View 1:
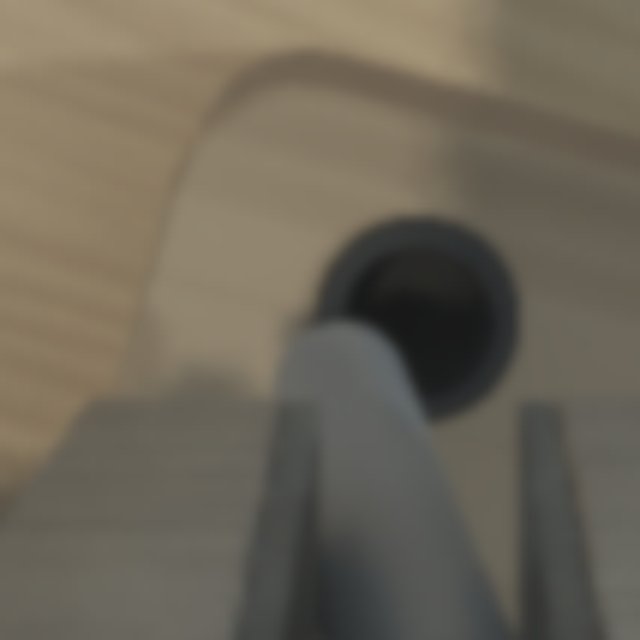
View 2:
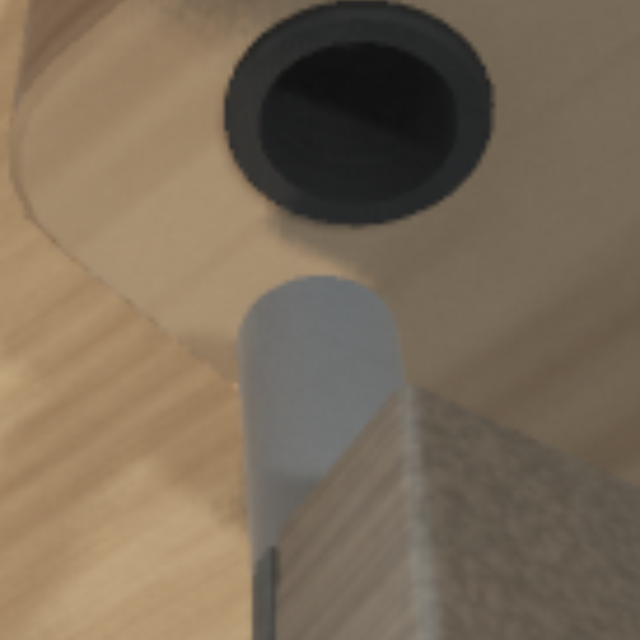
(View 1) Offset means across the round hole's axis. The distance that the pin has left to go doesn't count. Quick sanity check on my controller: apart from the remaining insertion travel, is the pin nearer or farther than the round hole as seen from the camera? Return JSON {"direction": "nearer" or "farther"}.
{"direction": "farther"}
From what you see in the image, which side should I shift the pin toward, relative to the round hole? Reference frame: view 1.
The right
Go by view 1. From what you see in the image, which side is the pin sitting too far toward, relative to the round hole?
The left
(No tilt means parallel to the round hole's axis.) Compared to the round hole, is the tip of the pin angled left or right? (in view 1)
Left.
